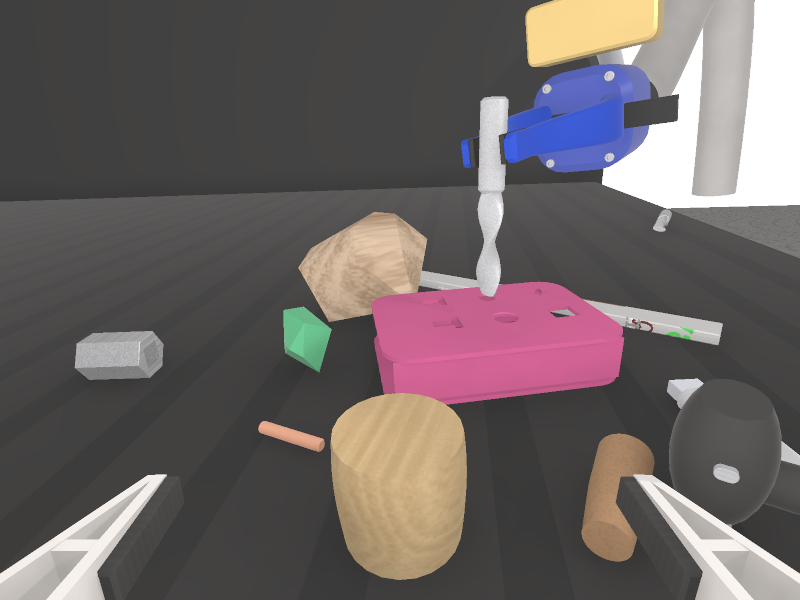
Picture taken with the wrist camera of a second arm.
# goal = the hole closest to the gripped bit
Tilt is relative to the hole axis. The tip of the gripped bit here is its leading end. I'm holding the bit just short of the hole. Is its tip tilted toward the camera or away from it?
Toward the camera.

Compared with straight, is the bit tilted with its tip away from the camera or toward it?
It's tilted with its tip toward the camera.

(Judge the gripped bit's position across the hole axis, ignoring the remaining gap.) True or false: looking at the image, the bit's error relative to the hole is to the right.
False

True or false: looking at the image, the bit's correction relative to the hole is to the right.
True

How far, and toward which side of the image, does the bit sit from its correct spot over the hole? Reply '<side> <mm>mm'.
left 8mm
